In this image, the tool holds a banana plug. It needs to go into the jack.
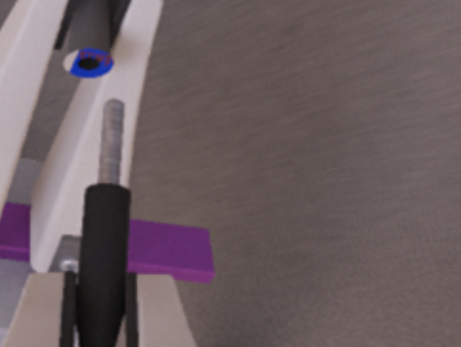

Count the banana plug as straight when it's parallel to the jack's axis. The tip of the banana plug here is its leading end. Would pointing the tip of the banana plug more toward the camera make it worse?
Yes

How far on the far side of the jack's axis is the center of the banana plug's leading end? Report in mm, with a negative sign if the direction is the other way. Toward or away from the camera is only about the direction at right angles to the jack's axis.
3

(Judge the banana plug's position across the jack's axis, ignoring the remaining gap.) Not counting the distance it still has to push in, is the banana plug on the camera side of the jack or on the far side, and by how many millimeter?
On the far side, 3 mm.
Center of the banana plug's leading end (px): (114, 102)
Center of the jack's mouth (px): (88, 63)
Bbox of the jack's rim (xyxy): [77, 57, 100, 70]
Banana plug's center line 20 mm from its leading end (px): (107, 202)
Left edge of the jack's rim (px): (77, 63)
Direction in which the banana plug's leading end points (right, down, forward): [0.10, -0.92, 0.39]
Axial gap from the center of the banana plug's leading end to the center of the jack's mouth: 7 mm
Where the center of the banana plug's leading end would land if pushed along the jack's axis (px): (114, 72)
